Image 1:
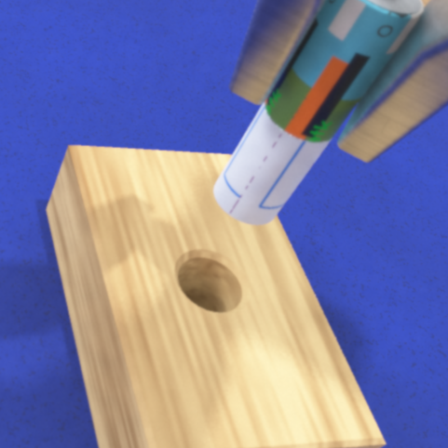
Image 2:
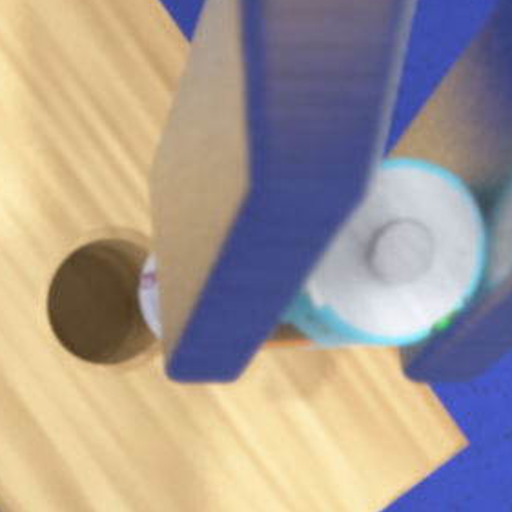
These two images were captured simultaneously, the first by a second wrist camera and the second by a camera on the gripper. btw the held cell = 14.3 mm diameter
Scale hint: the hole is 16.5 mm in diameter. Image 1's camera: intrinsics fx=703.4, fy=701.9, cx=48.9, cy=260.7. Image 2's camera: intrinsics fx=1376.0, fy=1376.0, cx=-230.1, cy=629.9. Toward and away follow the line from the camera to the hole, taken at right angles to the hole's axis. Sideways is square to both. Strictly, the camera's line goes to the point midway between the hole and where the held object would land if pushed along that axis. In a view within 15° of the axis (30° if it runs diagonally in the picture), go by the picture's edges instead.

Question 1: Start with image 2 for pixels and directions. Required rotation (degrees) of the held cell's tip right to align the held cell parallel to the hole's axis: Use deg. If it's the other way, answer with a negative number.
0.0

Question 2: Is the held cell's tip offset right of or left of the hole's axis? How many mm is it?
4.1 mm right

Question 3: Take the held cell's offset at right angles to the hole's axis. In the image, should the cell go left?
Yes
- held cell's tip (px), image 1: (244, 200)
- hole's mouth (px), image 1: (212, 280)
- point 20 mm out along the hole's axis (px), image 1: (250, 226)
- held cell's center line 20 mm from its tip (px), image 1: (290, 130)
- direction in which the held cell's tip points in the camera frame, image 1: [-0.23, 0.61, 0.76]
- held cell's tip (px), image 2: (201, 289)
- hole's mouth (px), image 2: (110, 301)
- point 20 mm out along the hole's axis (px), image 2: (152, 293)
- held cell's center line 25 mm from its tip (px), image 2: (280, 274)
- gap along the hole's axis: 25.6 mm
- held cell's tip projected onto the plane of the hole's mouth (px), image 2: (141, 300)
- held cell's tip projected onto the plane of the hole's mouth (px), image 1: (197, 272)

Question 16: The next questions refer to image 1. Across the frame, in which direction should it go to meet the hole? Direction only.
right

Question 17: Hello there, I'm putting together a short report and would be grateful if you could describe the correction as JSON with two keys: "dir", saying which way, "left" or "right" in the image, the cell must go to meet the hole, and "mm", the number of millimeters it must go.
{"dir": "right", "mm": 4.0}
